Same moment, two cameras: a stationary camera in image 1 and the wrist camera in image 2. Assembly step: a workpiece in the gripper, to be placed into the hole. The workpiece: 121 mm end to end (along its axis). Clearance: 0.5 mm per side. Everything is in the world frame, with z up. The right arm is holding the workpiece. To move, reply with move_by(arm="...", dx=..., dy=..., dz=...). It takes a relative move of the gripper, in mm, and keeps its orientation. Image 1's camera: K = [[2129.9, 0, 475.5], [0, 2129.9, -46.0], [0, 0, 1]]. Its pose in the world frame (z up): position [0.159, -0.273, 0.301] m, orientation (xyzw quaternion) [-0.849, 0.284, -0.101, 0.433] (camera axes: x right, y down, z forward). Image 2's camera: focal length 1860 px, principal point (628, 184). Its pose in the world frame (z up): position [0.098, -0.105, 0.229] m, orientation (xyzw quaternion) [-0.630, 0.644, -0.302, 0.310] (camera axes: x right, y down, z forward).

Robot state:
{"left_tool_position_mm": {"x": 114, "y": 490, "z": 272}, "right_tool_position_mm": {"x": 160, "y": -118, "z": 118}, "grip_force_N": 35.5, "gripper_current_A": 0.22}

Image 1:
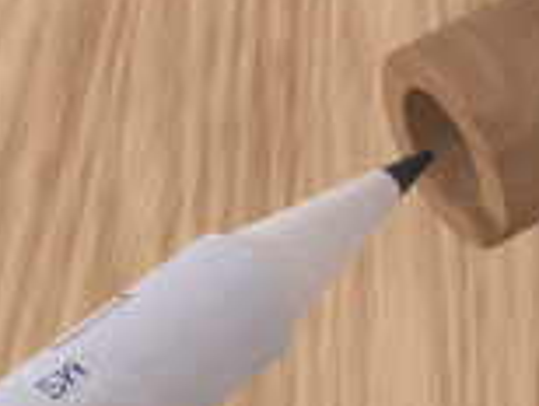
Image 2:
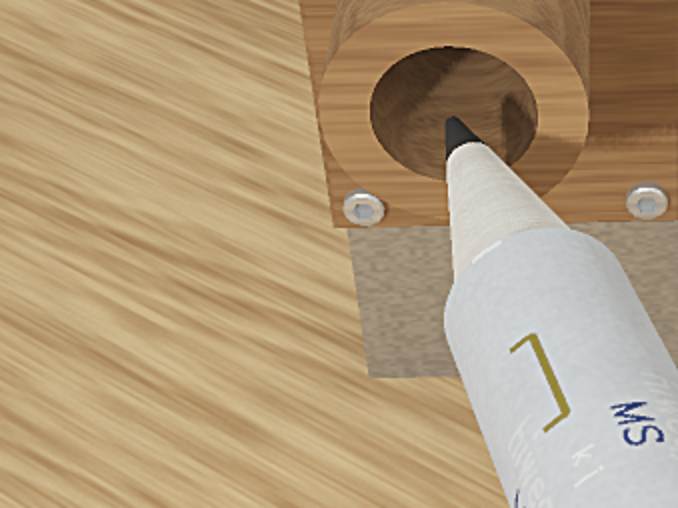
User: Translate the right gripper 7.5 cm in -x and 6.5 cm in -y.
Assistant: move_by(arm="right", dx=-75, dy=-65, dz=0)
